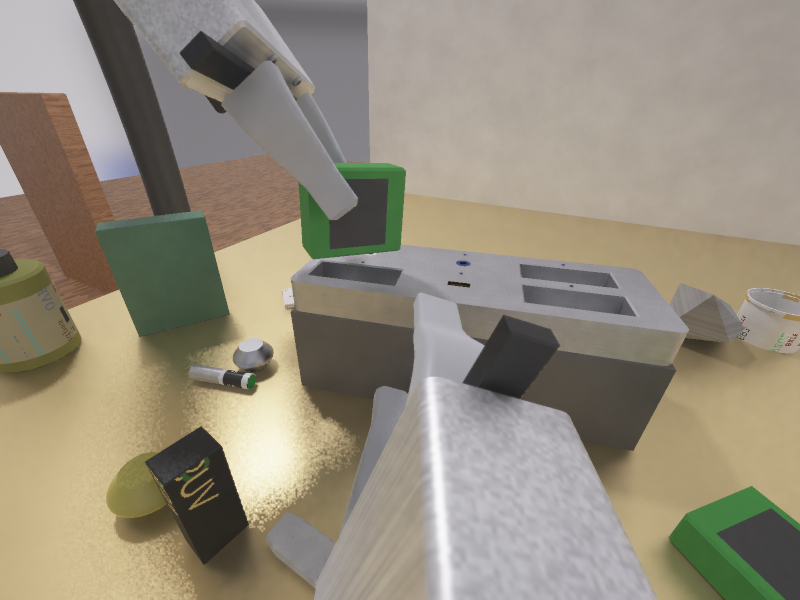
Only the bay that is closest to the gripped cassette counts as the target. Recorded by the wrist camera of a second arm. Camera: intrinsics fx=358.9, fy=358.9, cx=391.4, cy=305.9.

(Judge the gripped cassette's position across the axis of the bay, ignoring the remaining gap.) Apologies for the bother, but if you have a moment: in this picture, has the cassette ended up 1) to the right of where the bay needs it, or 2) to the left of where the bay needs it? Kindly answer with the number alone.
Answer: 2
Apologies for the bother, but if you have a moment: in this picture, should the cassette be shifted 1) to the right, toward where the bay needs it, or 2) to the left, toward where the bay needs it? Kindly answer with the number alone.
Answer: 1
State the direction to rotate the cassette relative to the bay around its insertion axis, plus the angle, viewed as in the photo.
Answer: clockwise, 39.7°
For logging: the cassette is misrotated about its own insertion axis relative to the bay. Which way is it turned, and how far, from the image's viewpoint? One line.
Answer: counterclockwise 39.7 degrees
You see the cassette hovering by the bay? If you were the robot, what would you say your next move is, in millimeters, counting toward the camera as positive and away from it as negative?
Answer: -9 mm
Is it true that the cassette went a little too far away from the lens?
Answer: No
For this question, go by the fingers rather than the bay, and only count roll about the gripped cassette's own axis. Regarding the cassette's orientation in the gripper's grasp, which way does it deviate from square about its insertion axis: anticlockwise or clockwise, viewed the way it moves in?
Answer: Anticlockwise
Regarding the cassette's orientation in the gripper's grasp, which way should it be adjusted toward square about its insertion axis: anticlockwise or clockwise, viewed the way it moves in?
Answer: Clockwise
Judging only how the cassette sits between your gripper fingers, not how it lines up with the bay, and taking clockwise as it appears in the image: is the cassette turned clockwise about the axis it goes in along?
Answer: No
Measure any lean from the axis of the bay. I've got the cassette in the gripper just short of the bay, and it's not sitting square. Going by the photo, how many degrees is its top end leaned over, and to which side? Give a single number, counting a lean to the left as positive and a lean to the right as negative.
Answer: -2.9°
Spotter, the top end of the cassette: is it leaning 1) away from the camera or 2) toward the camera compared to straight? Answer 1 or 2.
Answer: 1
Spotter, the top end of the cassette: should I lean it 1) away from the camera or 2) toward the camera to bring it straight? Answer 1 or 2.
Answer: 2
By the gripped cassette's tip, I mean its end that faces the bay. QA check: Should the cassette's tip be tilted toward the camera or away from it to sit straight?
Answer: The tip should be tilted 2.2° away from the camera.
